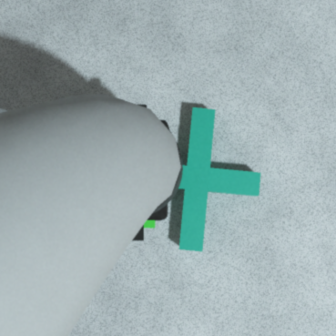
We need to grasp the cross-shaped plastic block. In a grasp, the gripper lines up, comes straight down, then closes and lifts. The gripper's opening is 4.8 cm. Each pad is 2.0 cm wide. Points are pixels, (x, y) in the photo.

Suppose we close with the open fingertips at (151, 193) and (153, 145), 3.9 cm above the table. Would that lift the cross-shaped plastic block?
No.
